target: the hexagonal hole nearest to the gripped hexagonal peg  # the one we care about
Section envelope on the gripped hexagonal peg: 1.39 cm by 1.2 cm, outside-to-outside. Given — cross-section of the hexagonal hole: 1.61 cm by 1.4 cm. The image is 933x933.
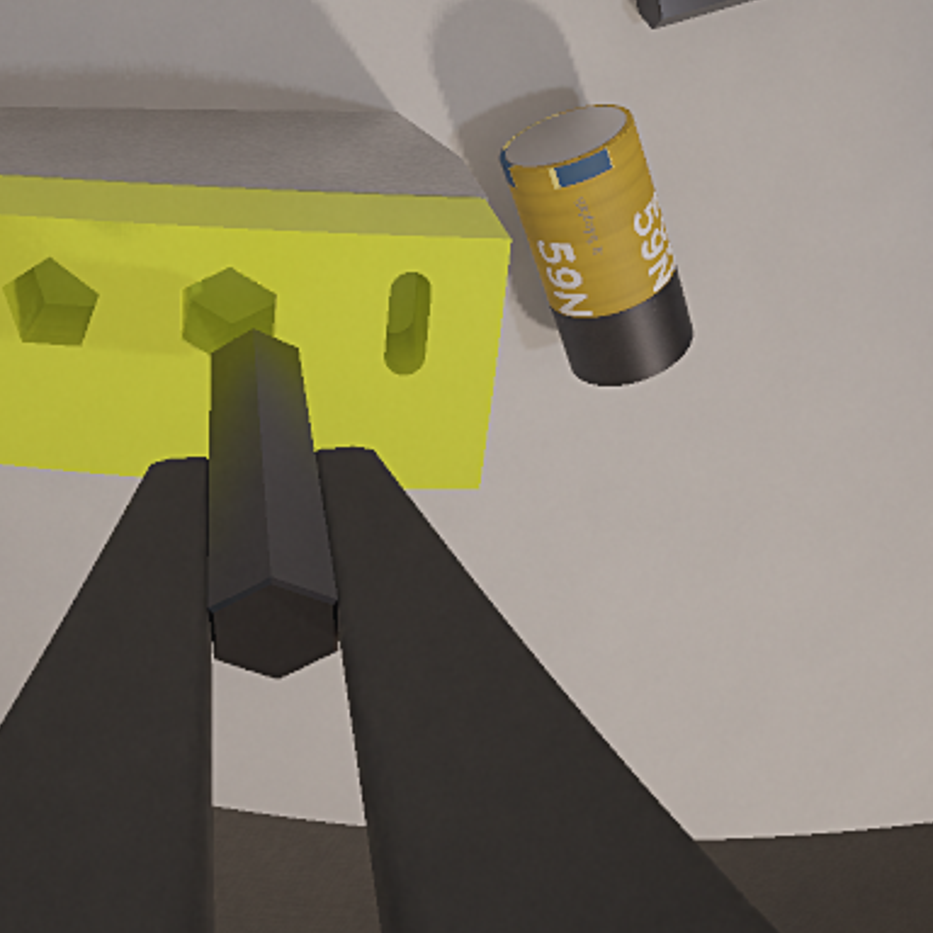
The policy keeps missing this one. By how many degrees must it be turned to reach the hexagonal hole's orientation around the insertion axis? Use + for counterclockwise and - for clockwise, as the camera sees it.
-6°
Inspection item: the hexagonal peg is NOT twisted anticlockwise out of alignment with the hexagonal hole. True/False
False
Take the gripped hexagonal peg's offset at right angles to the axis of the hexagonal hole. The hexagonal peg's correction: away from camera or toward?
Toward the camera.
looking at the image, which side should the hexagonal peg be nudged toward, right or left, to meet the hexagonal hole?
left
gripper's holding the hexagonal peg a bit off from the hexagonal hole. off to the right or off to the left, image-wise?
to the right
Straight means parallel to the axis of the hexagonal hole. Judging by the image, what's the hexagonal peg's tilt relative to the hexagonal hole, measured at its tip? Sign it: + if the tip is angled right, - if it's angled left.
-4°
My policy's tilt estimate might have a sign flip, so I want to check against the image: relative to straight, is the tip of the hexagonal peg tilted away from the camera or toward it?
The tip is tilted toward the camera.
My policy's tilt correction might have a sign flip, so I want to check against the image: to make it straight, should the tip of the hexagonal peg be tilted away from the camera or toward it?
The tip should be tilted away from the camera.
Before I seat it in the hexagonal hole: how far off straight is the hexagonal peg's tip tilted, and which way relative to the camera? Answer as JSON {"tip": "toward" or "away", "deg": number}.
{"tip": "toward", "deg": 3}
